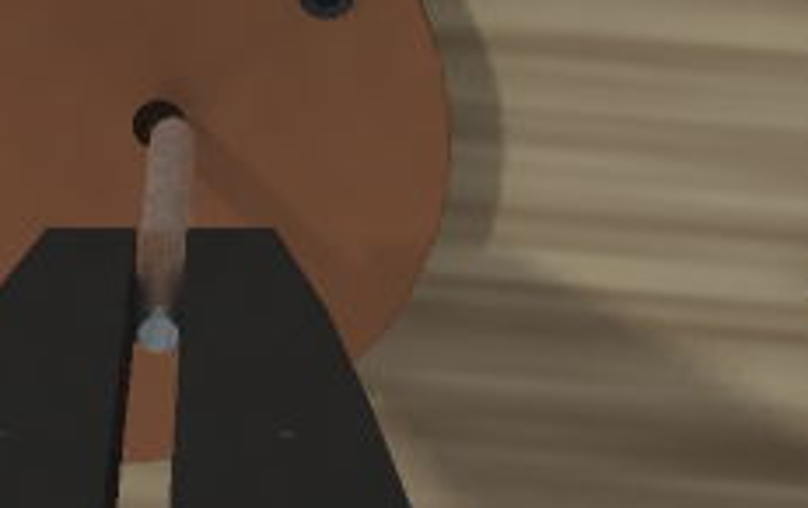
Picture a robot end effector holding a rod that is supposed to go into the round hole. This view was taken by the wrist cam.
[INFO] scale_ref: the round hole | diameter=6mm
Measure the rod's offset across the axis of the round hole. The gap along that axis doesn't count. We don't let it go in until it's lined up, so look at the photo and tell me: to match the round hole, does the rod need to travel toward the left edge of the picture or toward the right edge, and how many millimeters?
Toward the left edge, 1.5 mm

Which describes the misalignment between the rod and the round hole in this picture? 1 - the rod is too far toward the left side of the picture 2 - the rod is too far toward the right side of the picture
2

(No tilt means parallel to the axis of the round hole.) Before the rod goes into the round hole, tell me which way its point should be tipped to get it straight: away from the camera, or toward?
Away

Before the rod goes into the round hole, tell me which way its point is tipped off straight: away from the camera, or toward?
Toward

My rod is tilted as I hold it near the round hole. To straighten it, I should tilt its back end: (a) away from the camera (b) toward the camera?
b
